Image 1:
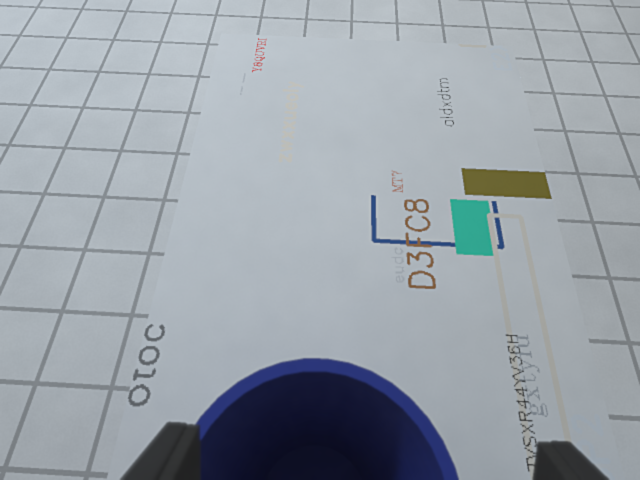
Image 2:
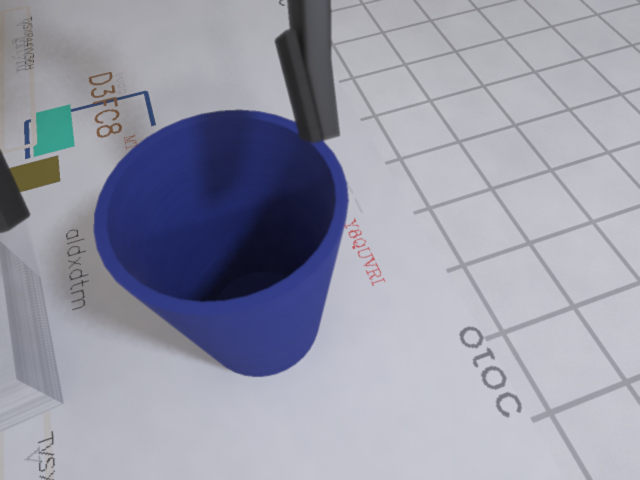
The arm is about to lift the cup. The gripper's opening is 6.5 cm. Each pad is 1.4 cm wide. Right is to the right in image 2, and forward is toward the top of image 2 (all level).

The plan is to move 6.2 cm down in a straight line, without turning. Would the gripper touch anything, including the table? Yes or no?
Yes
